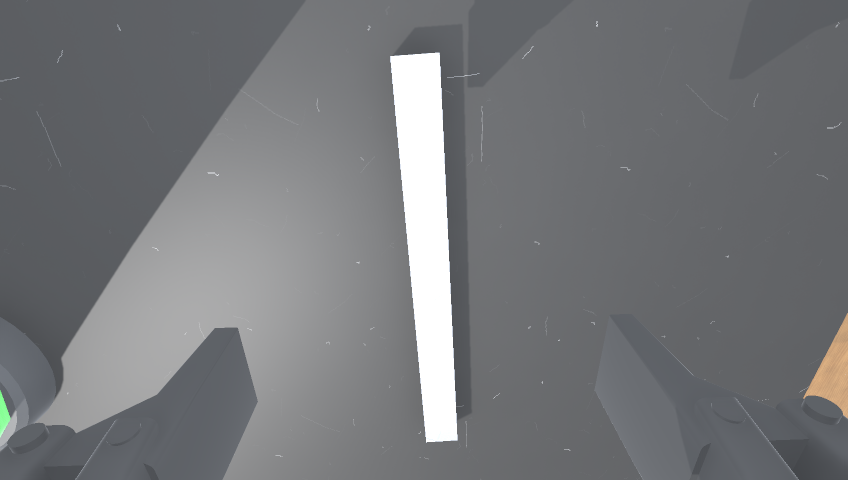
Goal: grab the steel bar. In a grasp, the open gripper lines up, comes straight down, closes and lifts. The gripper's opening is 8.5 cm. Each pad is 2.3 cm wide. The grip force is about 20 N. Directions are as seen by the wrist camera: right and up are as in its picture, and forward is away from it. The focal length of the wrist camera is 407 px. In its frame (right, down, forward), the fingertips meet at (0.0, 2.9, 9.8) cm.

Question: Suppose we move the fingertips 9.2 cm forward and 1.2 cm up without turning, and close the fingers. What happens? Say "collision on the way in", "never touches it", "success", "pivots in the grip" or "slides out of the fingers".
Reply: success
